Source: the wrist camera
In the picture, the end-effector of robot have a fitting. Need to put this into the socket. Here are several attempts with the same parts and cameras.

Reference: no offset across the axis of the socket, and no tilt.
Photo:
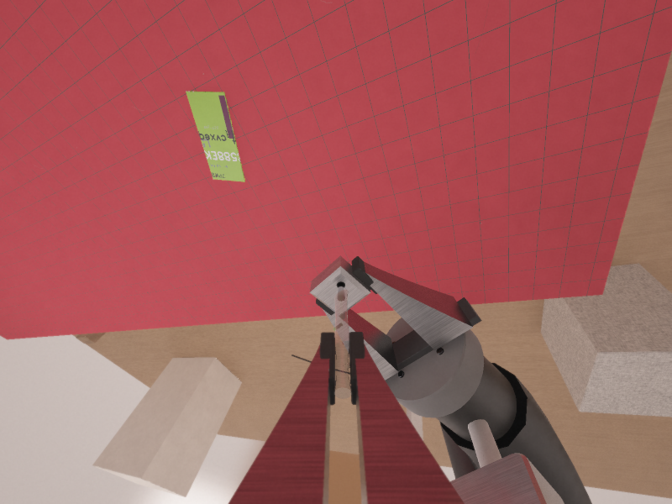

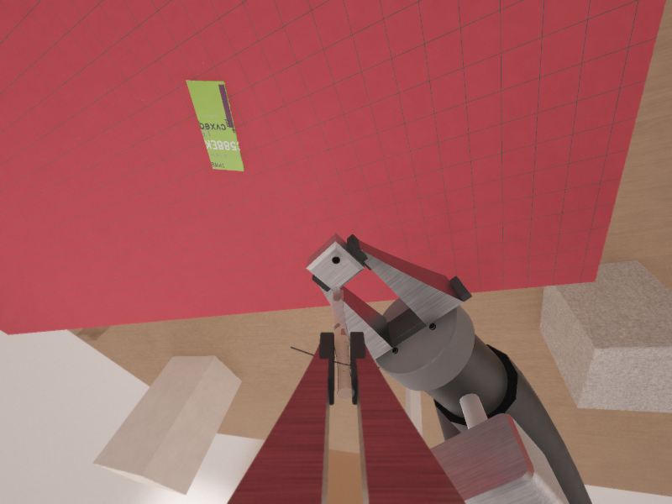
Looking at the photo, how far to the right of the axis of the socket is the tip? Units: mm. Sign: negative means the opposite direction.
0.2
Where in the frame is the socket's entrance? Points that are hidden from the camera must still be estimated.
[336, 260]
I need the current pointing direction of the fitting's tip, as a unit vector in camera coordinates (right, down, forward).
[-0.06, -0.46, 0.89]

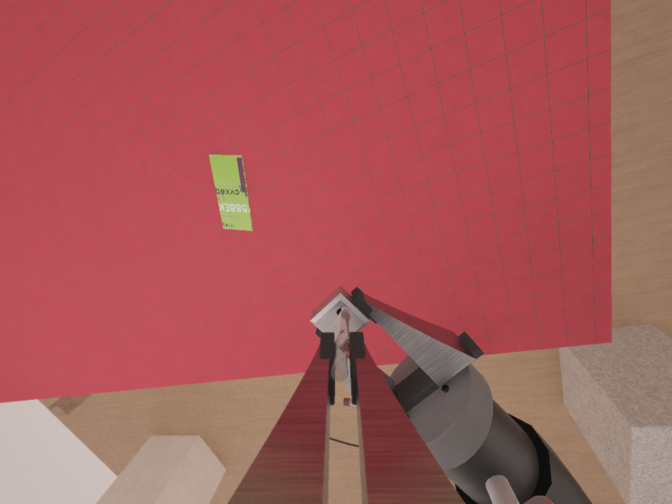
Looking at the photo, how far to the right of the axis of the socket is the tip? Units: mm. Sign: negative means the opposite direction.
2.7
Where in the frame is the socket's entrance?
[340, 312]
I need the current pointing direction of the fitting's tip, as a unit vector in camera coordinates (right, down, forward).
[0.07, -0.13, 0.99]

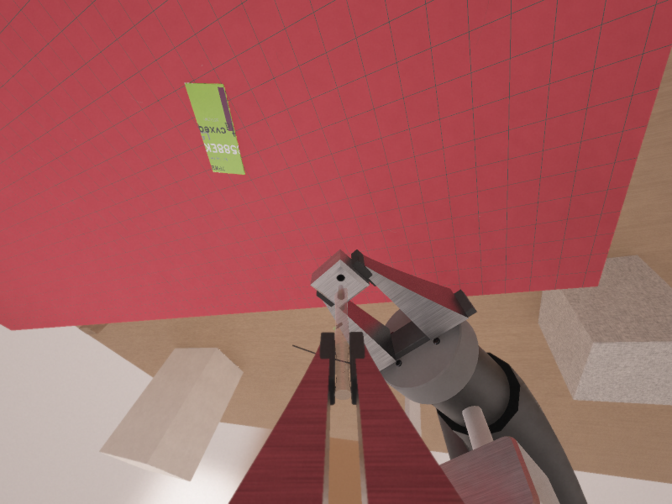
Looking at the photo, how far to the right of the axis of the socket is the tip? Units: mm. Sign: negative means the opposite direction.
0.0
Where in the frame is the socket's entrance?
[340, 277]
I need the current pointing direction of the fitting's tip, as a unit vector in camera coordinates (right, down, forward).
[0.01, -0.49, 0.87]

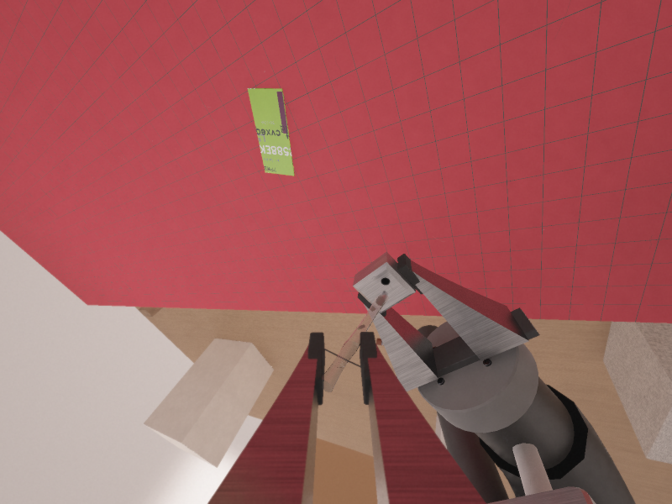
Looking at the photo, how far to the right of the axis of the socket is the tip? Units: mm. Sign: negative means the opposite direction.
-0.3
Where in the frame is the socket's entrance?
[385, 281]
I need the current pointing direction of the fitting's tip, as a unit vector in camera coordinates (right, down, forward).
[0.49, -0.41, 0.77]

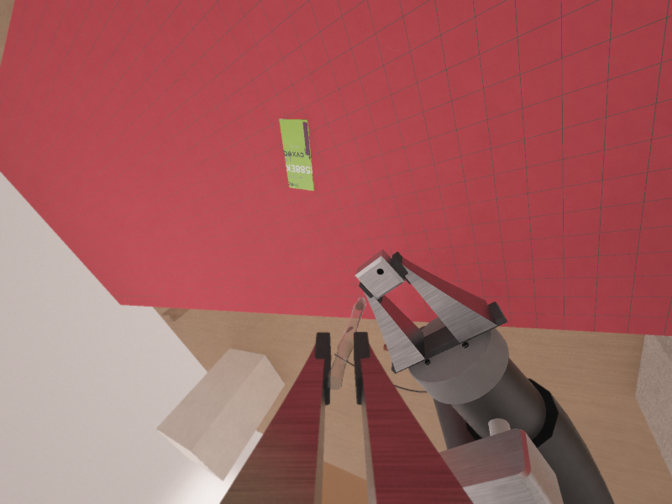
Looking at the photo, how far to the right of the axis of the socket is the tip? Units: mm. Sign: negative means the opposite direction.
-7.5
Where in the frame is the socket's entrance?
[380, 271]
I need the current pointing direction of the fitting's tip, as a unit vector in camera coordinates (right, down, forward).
[0.25, -0.29, 0.92]

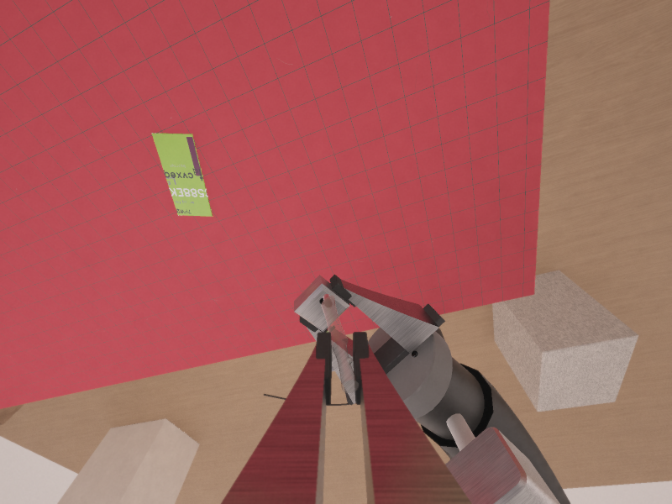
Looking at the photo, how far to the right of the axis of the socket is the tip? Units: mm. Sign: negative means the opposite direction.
2.6
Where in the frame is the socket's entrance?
[323, 301]
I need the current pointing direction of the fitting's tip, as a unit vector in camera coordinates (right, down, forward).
[-0.17, -0.34, 0.93]

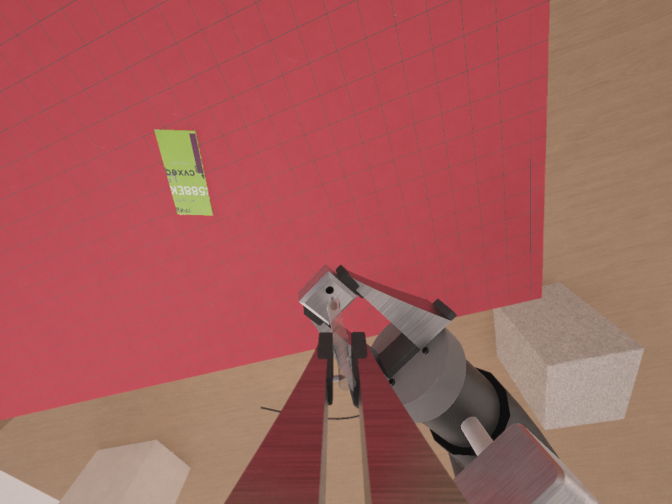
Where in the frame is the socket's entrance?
[329, 290]
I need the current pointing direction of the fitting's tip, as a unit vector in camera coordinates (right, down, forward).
[-0.10, -0.29, 0.95]
